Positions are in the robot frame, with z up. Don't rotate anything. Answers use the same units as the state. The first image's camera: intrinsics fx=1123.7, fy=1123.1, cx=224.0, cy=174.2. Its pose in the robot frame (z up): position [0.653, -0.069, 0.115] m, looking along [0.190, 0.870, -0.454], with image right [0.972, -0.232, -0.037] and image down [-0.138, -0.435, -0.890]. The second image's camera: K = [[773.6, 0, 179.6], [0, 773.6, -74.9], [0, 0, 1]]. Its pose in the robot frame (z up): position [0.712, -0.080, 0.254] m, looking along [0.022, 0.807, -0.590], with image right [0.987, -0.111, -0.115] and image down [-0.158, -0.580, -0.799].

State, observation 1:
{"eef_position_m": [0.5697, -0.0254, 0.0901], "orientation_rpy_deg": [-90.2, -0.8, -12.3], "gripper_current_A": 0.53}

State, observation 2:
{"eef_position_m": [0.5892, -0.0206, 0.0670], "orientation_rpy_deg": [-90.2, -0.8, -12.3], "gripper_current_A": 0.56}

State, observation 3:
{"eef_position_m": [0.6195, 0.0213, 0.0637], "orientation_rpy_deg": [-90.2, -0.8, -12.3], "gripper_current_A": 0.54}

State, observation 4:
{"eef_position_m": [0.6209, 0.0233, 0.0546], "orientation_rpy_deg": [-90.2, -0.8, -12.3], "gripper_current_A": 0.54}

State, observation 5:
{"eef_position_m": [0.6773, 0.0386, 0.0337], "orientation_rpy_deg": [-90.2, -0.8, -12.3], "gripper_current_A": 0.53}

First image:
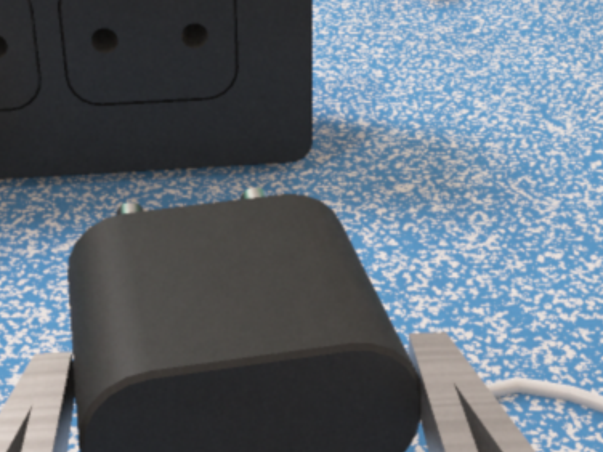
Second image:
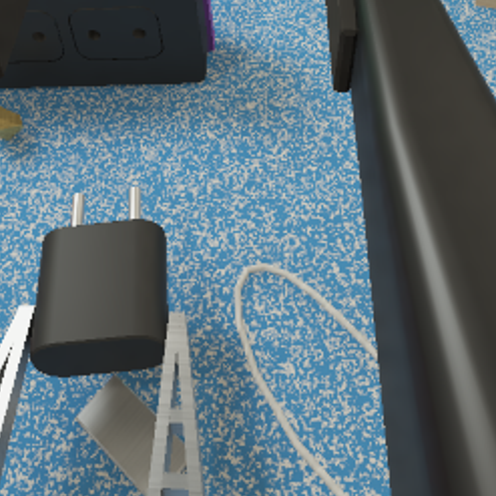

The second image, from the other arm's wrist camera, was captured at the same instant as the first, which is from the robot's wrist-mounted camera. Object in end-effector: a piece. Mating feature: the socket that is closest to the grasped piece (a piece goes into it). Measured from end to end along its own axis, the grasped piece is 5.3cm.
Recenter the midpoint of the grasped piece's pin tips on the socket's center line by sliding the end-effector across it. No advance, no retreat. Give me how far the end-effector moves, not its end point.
[-0.0067, 0.0012, 0.0005]

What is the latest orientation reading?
[-90.2, -0.8, -12.3]

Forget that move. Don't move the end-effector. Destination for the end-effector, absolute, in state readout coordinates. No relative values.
[0.6773, 0.0386, 0.0337]

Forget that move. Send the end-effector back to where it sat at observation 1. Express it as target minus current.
[-0.1076, -0.0640, 0.0564]
